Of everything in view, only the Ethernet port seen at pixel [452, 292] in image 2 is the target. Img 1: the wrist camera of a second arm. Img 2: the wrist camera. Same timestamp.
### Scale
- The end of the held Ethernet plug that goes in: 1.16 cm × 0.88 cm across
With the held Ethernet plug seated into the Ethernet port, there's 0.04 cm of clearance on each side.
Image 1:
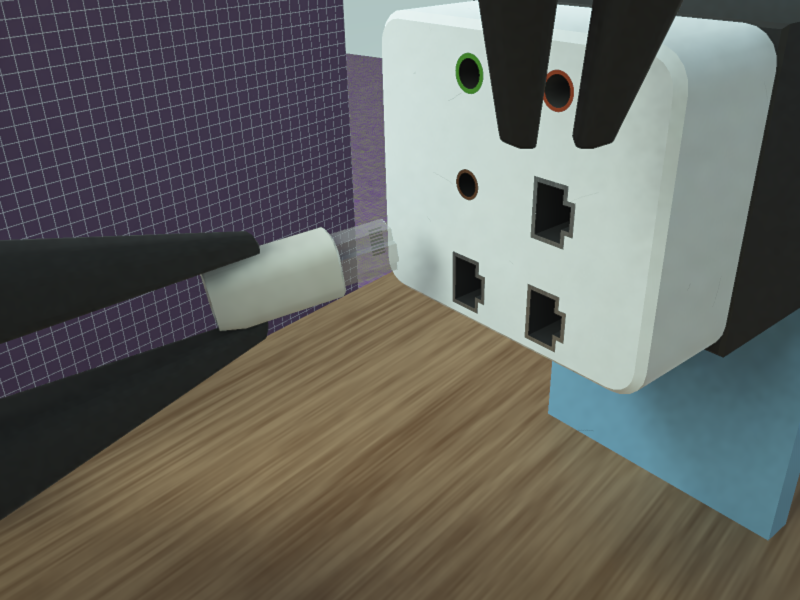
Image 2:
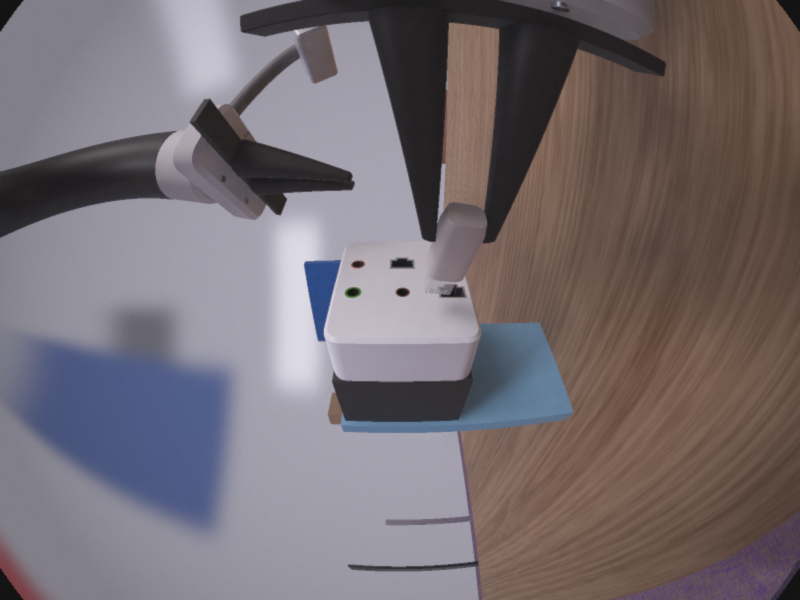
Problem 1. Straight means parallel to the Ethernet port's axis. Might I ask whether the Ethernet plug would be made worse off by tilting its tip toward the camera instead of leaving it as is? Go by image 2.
No
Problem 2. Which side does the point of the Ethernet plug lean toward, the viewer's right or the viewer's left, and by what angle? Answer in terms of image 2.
The viewer's left, 10.5°
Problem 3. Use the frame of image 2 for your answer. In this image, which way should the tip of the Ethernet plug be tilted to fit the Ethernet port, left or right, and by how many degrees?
Right, 10.5 degrees
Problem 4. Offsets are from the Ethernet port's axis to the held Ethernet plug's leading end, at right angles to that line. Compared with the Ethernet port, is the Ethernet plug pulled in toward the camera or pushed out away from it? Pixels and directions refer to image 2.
Pulled in
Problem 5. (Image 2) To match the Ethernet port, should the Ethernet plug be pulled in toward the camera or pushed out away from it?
Pushed out
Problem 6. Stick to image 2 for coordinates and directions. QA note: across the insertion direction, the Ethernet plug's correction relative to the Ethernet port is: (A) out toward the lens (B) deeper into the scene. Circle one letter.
B
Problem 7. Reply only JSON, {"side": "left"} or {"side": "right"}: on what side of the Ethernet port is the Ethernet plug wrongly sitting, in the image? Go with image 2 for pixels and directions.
{"side": "left"}
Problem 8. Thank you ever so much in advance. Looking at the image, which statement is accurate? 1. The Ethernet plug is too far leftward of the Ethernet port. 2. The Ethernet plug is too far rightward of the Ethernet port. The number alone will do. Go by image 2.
1
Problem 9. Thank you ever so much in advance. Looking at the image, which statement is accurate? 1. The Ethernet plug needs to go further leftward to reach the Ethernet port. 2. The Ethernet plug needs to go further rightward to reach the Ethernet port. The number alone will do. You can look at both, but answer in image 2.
2
